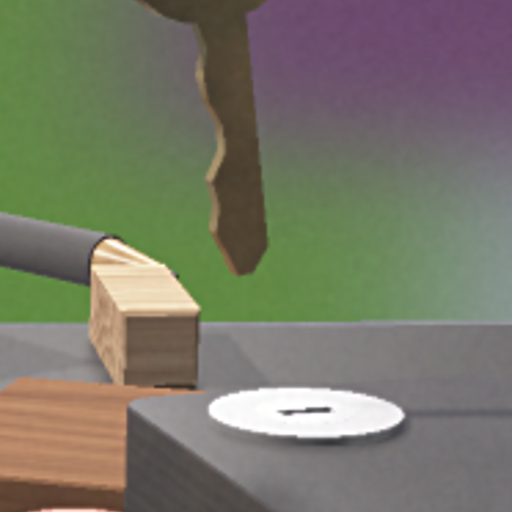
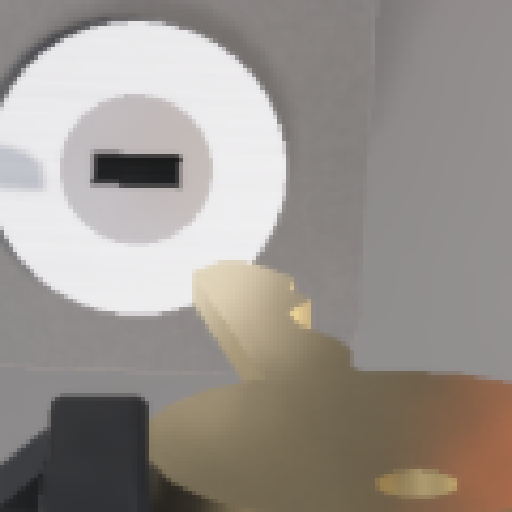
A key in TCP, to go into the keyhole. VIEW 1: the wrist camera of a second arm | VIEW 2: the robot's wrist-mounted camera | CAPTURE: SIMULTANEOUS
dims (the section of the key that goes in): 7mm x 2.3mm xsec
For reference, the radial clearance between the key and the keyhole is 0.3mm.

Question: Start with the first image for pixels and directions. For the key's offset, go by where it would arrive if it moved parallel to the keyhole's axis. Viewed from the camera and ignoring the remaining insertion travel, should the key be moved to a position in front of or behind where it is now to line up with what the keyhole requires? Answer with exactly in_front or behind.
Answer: in_front
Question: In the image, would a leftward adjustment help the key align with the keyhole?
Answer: No
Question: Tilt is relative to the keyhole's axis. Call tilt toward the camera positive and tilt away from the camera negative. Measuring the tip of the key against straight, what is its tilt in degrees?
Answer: -3.9°
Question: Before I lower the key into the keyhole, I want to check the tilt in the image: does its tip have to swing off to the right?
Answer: No
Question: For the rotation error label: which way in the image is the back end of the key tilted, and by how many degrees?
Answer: Left, 8.0°
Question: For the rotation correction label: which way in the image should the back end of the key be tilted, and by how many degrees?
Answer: Right, 8.0°
